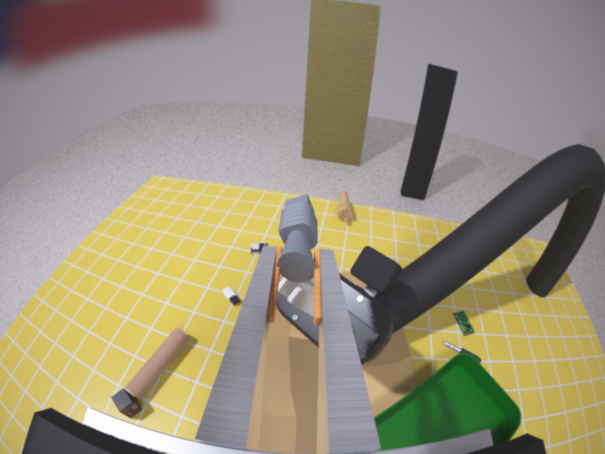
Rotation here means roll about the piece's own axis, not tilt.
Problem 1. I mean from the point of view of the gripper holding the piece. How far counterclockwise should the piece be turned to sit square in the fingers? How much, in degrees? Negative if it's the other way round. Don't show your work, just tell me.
-23
